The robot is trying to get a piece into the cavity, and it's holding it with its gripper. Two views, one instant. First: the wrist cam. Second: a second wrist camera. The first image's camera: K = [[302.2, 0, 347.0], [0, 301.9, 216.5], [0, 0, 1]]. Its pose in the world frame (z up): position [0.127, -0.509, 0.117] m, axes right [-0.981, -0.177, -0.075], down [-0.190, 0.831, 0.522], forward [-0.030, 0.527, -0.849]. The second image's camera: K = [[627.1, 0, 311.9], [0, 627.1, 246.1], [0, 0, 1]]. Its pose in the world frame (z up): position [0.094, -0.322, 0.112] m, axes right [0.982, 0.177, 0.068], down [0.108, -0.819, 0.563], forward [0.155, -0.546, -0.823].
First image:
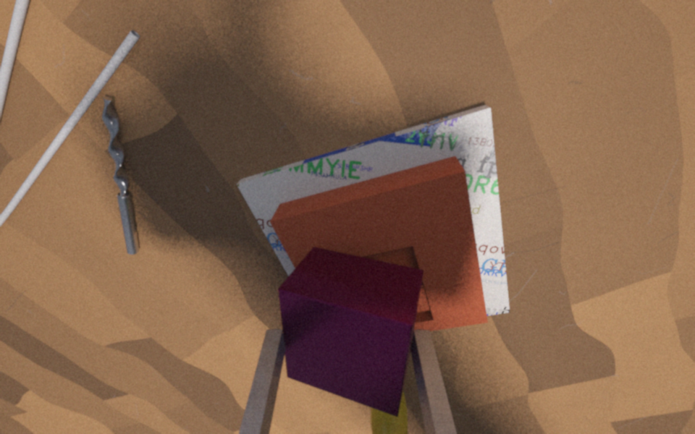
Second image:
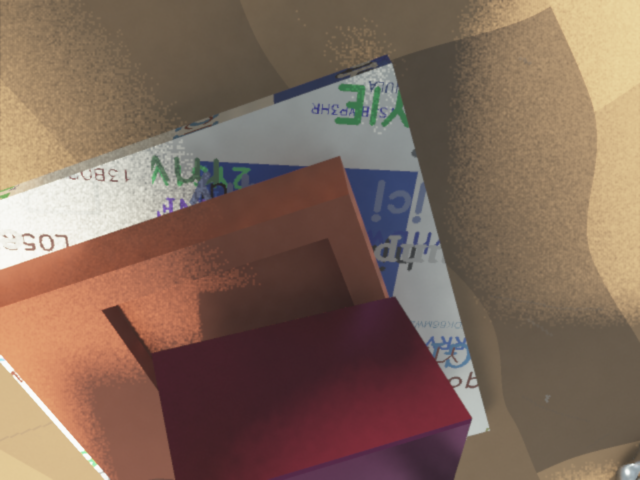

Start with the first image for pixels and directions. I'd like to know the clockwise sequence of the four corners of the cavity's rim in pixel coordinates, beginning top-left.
[309, 267], [413, 245], [433, 320], [343, 334]
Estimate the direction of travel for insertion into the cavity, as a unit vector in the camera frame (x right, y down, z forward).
[0.08, -0.52, 0.85]
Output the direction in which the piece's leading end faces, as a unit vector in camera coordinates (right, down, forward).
[0.33, -0.42, 0.85]
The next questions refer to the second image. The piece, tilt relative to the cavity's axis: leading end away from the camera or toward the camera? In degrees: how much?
Toward, 5°
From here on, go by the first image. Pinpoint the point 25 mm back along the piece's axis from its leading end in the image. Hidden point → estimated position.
[343, 347]
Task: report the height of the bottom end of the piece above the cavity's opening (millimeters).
7.7 mm
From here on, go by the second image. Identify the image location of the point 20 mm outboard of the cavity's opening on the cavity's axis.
[256, 438]
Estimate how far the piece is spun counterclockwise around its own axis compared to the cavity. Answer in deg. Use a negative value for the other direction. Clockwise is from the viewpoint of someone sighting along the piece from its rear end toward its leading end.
-19
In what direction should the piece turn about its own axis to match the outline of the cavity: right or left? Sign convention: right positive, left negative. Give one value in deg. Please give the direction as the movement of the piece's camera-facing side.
-19
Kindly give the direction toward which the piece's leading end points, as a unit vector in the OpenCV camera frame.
[-0.32, -0.61, 0.73]
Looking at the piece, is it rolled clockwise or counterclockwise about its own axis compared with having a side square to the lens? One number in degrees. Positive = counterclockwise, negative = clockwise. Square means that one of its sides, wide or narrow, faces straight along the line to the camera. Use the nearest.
-11
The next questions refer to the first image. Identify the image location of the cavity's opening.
[374, 295]
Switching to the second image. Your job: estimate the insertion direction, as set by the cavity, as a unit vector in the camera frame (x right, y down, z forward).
[-0.07, -0.56, 0.82]
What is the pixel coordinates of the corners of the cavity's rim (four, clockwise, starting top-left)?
[100, 310], [327, 237], [390, 397], [200, 451]
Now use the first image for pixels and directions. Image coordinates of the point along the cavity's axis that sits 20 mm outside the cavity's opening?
[373, 333]
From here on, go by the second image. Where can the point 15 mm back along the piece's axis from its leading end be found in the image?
[304, 465]
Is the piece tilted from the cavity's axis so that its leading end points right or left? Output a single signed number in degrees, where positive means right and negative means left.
-15
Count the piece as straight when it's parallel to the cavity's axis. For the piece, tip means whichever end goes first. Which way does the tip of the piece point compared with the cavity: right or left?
Left
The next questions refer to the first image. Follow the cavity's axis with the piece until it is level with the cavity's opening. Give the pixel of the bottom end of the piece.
[364, 287]
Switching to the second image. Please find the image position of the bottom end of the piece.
[280, 399]
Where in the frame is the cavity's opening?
[256, 357]
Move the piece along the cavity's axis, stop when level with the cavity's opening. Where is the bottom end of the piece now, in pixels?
[279, 371]
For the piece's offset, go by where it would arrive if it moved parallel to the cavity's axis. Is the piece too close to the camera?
No.
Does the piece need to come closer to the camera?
Yes.
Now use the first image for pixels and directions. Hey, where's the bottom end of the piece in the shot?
[363, 300]
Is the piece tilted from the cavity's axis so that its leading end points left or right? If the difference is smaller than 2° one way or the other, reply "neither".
Right
